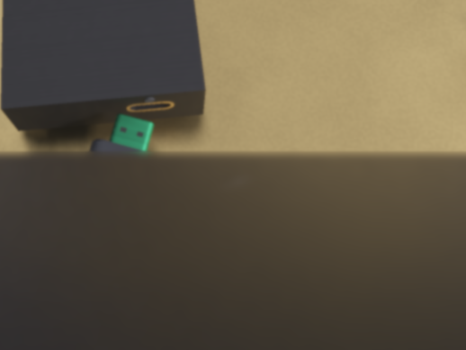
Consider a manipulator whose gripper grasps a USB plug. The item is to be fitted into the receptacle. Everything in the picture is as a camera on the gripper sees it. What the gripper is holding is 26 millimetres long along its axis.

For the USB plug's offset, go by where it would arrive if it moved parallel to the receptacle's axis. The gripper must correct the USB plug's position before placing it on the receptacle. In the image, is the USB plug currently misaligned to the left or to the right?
To the left

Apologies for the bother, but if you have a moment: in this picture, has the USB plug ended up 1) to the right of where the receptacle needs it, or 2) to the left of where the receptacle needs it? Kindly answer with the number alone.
2

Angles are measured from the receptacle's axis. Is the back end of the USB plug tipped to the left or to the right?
left

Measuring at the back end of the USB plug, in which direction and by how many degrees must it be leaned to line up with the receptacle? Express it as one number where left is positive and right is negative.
-19°
